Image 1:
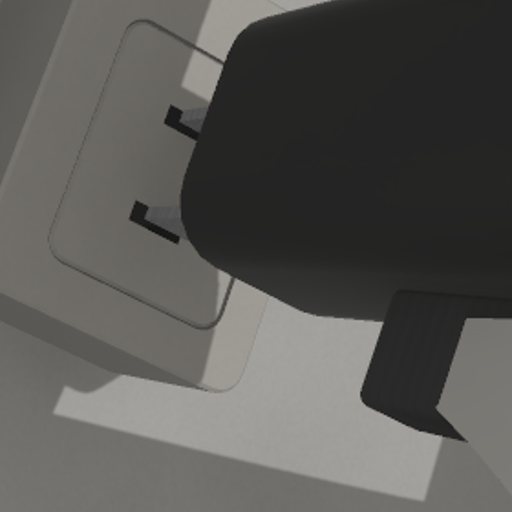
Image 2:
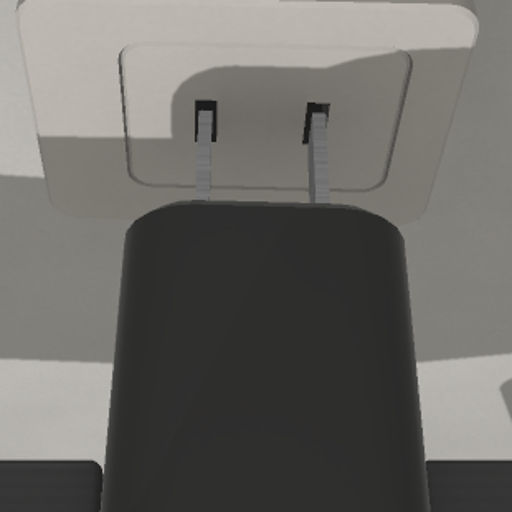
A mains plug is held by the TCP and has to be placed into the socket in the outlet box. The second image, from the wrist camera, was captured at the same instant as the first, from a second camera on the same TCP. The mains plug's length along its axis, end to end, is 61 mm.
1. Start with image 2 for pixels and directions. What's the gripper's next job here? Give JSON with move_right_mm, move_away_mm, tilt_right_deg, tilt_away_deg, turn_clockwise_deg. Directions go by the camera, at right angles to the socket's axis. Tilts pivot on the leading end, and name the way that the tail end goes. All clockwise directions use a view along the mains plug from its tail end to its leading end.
{"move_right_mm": 0.0, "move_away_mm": 0.5, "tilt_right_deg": 0, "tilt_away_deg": 0, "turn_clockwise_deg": 0}
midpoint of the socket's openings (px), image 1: (174, 174)
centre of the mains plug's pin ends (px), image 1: (183, 175)
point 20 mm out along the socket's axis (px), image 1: (286, 164)
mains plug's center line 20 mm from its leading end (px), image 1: (297, 166)
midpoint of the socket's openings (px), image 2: (260, 122)
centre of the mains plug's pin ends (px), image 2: (260, 127)
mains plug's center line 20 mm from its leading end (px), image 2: (261, 274)
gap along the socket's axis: 1.2 mm
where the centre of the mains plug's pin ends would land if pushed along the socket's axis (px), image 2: (260, 120)
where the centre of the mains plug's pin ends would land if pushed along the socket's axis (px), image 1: (177, 175)
